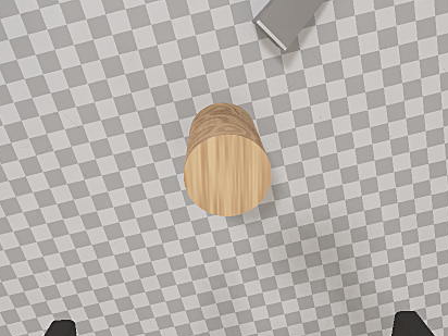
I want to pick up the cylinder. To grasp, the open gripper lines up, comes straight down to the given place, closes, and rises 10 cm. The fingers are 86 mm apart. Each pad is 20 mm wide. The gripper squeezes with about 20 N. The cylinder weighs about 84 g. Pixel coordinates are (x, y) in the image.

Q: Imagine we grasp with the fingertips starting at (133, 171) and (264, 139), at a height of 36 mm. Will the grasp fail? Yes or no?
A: No
